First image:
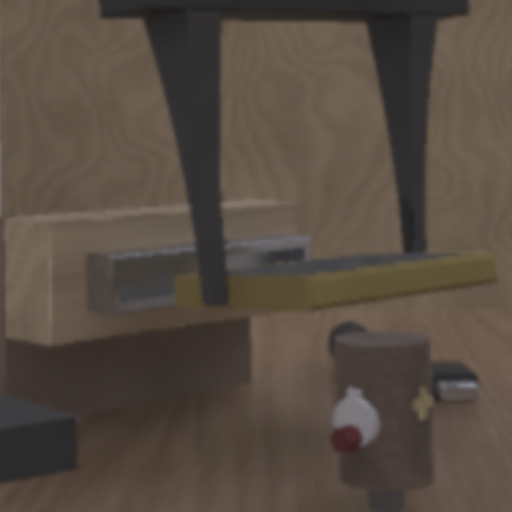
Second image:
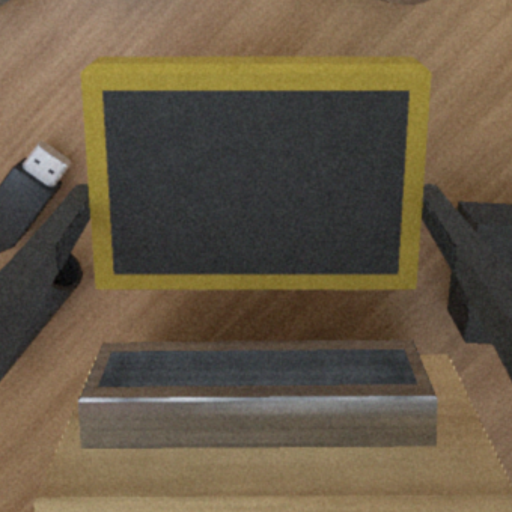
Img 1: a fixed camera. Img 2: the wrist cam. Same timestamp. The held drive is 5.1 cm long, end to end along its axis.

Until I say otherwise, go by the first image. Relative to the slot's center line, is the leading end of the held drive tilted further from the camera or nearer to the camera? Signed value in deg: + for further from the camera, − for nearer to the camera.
2
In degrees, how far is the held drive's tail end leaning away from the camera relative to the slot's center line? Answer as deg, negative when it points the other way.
-2
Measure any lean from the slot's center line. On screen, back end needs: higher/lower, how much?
Lower, 4°
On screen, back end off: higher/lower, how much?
Higher, 4°
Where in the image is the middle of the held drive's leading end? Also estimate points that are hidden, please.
(269, 279)
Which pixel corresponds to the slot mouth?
(217, 273)
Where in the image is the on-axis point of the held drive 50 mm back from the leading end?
(406, 280)
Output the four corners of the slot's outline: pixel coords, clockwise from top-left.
(120, 267), (304, 247), (305, 278), (121, 302)
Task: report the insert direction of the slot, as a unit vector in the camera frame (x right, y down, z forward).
[-0.63, 0.07, 0.78]
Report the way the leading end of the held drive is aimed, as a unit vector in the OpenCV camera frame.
[-0.61, 0.14, 0.78]
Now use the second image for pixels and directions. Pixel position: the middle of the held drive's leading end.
(256, 281)
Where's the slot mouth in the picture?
(257, 367)
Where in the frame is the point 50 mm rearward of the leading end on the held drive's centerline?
(256, 66)
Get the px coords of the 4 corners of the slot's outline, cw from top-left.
(111, 351), (404, 348), (418, 384), (97, 387)
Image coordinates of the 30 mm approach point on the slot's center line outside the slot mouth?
(255, 243)
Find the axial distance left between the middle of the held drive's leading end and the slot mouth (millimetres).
21.2 mm
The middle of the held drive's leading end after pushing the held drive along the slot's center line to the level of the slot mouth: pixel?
(257, 367)
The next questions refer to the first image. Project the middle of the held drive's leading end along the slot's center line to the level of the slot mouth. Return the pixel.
(217, 273)
